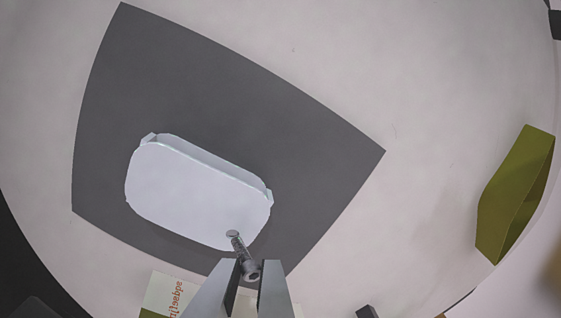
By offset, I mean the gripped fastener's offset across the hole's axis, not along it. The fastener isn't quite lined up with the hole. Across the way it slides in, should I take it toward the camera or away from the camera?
toward

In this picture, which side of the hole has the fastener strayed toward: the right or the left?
It has strayed toward the right.

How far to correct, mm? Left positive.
1.8 mm

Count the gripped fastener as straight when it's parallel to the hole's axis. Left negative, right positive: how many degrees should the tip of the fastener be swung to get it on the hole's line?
18°
